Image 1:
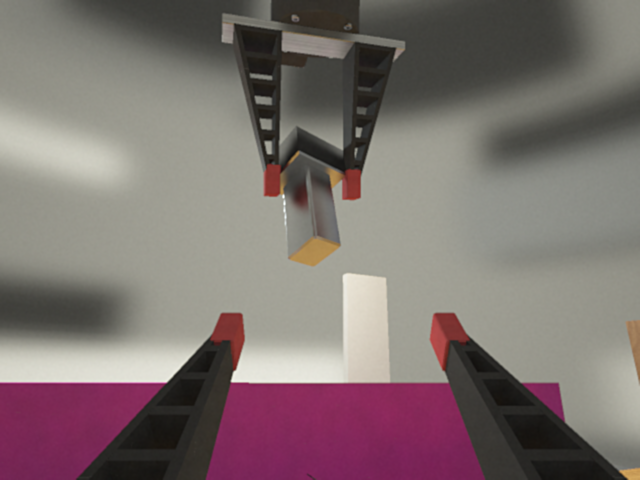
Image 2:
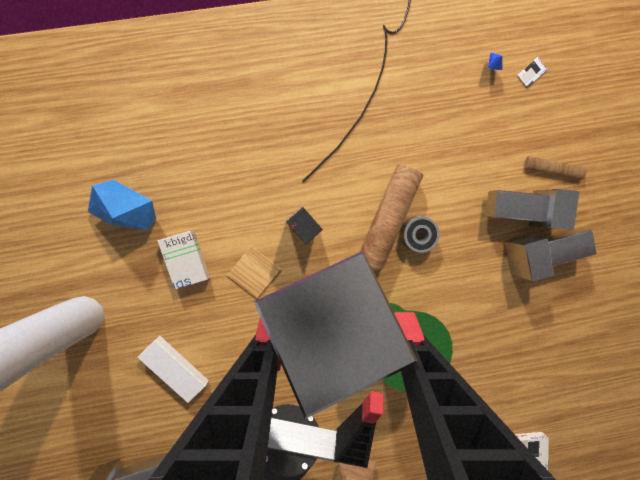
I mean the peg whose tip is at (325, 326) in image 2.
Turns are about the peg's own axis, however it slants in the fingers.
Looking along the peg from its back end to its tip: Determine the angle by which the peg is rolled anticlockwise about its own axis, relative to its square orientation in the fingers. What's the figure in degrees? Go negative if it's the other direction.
25
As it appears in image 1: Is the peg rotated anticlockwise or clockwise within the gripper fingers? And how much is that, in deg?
Clockwise, 25°
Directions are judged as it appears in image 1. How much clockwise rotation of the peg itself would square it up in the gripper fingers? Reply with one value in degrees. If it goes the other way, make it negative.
-25
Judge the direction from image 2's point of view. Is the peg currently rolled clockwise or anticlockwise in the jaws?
Anticlockwise
